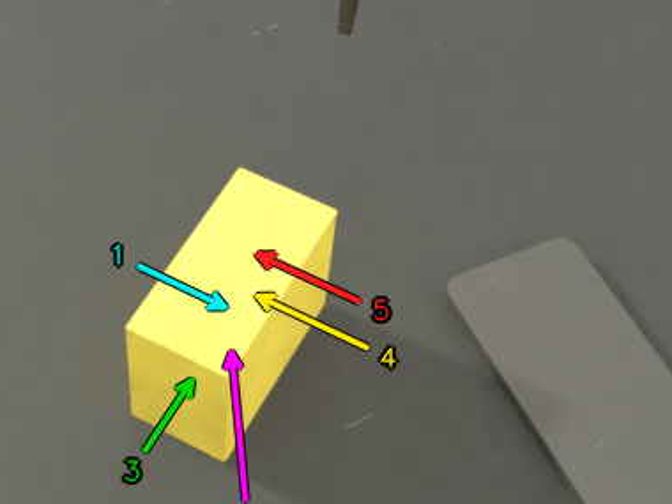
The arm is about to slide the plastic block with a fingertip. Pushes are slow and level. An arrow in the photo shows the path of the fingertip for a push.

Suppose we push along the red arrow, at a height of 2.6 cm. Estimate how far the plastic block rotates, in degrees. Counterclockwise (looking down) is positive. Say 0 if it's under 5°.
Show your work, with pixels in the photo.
The push goes from (358, 300) to (258, 254).
In the photo, it goes mostly left.
The center of mass is at (232, 314). Projected to the push's height, it's at (231, 325).
The push's line passes above the center of mass.
Pushing left, above the center of mass, turns it counterclockwise.
Answer: 31
